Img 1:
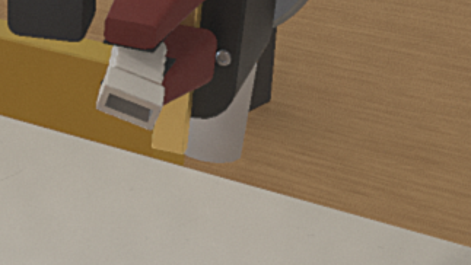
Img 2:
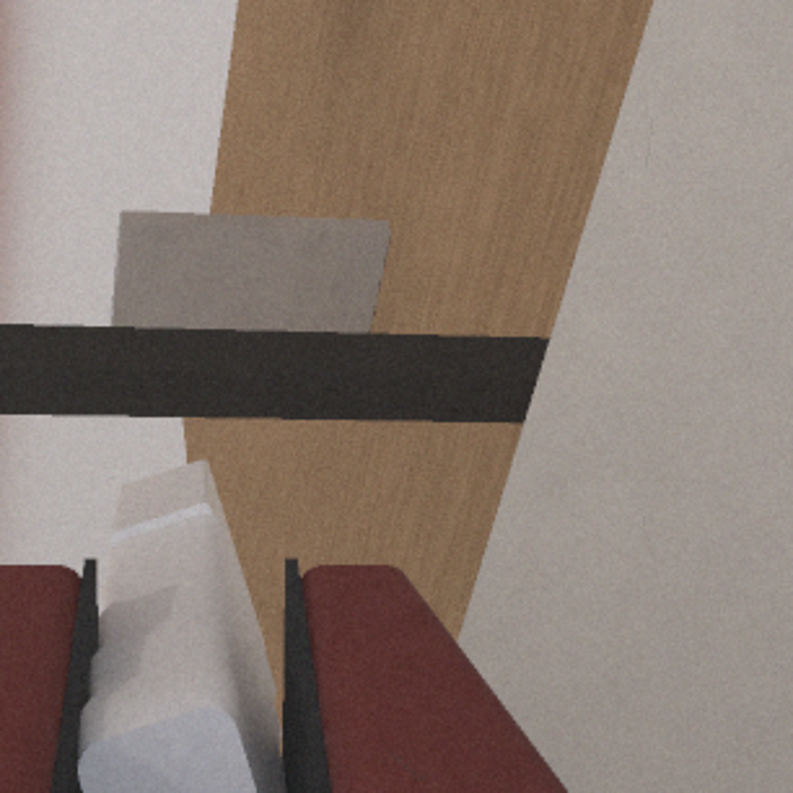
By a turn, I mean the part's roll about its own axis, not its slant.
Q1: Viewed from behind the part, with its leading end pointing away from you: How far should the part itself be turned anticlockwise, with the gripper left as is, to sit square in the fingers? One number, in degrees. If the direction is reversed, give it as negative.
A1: -18
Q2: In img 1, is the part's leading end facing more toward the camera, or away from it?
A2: toward
